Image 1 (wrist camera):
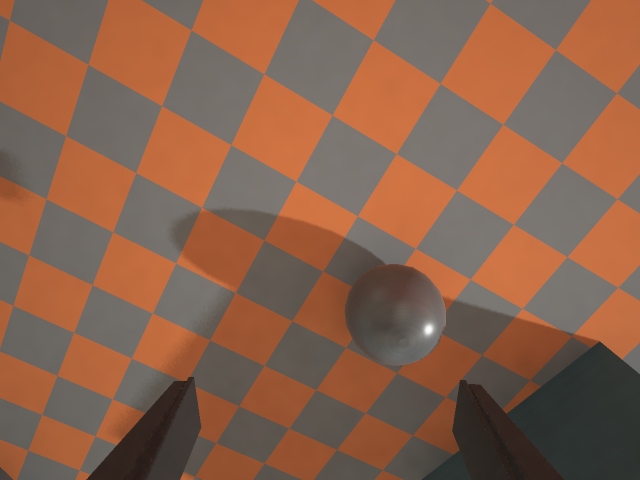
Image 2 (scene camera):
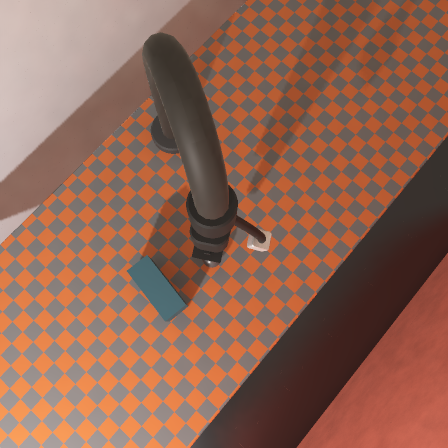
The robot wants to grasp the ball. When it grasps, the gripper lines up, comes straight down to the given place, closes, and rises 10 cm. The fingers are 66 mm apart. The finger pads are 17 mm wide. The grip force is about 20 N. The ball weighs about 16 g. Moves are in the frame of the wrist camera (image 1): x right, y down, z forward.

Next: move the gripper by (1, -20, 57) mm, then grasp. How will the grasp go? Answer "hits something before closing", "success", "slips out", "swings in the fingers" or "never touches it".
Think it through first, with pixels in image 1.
Open fingertips: (248, 293) and (406, 294)
Their height above the table: 5 mm
Way in: a finger hits the ball at (426, 339).
Answer: hits something before closing

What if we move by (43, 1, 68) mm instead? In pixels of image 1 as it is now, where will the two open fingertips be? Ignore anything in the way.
(345, 335) and (493, 337)

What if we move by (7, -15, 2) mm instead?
(227, 341) and (479, 344)

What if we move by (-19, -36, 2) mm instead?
(130, 263) and (381, 264)

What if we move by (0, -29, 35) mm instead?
(231, 276) and (417, 277)

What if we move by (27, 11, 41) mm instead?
(309, 381) and (486, 383)

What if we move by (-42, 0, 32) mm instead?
(109, 359) and (297, 361)

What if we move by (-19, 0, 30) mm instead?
(171, 362) and (364, 364)
